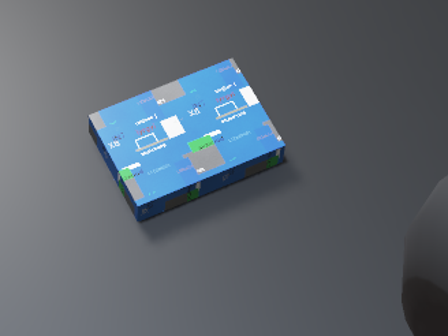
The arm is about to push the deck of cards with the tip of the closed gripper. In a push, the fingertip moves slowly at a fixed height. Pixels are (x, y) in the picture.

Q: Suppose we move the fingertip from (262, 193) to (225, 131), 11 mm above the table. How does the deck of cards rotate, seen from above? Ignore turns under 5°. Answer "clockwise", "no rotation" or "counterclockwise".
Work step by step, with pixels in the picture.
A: In the picture, it goes mostly up.
The center of mass is at (185, 138).
The push's line passes right of the center of mass.
Pushing up, right of the center of mass, turns it counterclockwise.
Answer: counterclockwise
